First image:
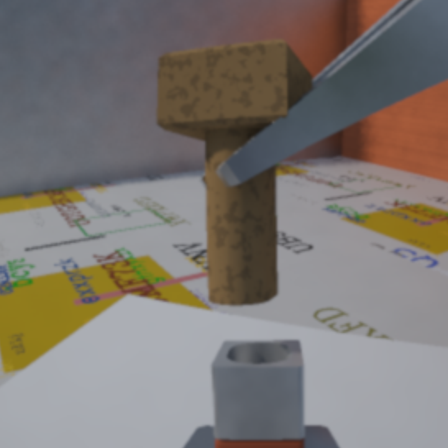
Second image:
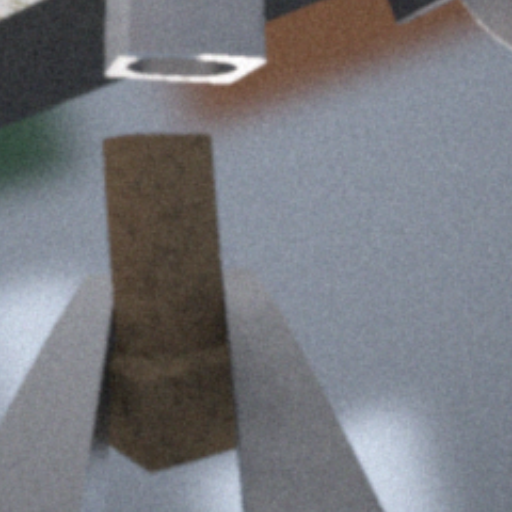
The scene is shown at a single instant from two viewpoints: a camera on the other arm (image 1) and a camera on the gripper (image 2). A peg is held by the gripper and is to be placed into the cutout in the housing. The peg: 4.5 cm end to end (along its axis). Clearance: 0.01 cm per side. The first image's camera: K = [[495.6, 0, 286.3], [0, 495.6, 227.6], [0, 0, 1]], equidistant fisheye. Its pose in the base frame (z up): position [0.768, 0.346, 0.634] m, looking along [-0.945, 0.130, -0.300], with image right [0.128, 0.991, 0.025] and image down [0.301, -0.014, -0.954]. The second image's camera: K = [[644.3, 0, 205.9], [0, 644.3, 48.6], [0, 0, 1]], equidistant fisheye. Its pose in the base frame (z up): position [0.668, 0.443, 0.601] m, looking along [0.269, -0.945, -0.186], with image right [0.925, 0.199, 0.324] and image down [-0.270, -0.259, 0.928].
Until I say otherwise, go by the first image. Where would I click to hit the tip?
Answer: [244, 296]

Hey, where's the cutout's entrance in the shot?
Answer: [259, 352]

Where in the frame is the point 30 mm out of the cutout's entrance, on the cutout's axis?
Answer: [256, 189]

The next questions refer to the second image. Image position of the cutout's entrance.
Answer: [182, 68]

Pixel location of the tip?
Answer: [157, 138]

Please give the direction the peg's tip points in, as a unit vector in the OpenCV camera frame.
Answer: [-0.08, -0.97, 0.24]

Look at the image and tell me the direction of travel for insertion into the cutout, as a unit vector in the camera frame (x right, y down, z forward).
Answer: [-0.02, -0.97, 0.26]

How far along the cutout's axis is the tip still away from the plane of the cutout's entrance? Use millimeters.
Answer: 10.0 mm

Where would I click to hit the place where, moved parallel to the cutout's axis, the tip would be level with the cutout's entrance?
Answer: [157, 71]

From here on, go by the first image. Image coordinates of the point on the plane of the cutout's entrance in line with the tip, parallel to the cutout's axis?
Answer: [245, 348]

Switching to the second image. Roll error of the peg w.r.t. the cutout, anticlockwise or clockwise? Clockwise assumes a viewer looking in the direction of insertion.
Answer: clockwise

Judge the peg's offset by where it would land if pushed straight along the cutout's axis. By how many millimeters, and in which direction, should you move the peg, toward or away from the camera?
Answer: 2.0 mm toward the camera

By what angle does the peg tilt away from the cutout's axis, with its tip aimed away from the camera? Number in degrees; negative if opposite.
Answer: -1

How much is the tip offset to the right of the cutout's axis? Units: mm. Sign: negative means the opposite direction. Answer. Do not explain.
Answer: -3.8

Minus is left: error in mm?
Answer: -3.8 mm

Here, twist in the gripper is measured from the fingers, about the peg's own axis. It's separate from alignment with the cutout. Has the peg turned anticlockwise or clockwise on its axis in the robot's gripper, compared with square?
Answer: clockwise
